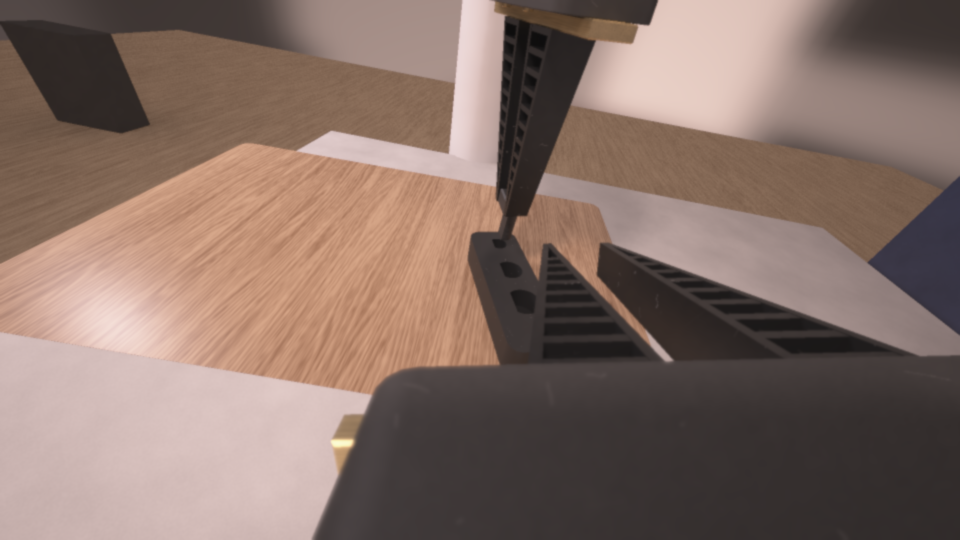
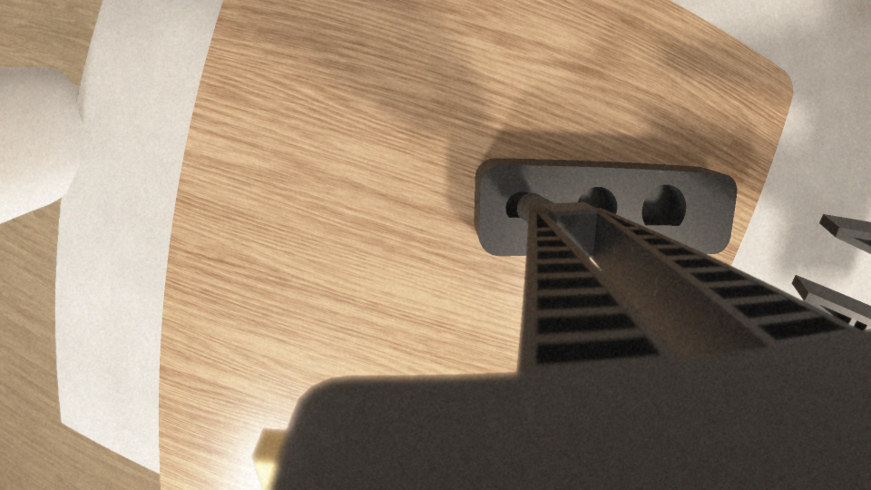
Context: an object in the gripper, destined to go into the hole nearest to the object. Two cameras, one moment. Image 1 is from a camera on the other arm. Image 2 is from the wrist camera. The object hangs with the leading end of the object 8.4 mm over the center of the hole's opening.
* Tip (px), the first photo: [503, 235]
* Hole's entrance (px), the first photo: [498, 243]
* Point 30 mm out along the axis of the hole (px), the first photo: [505, 209]
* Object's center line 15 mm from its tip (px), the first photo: [507, 220]
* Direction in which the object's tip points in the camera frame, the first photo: [-0.16, 0.64, 0.75]
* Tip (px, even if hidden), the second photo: [530, 207]
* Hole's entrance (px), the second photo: [521, 207]
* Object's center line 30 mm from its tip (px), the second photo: [564, 229]
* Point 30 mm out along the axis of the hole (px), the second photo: [538, 227]
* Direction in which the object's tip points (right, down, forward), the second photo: [-0.20, -0.31, 0.93]
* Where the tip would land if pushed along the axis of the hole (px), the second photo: [526, 202]
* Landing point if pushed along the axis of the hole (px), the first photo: [501, 244]
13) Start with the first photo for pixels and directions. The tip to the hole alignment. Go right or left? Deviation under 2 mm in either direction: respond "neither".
Left
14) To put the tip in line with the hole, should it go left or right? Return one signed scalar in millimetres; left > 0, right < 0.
+3
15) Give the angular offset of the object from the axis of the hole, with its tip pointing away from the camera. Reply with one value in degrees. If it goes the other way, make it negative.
+10
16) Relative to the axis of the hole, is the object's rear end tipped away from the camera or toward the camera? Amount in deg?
Toward, 10 degrees
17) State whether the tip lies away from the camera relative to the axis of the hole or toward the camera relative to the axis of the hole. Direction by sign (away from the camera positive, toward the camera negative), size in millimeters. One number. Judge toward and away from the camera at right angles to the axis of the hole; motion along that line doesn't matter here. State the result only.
-1
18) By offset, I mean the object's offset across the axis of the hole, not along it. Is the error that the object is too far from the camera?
No
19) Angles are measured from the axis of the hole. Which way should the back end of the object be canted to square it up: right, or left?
It should be canted left.
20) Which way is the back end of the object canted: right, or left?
It's canted right.
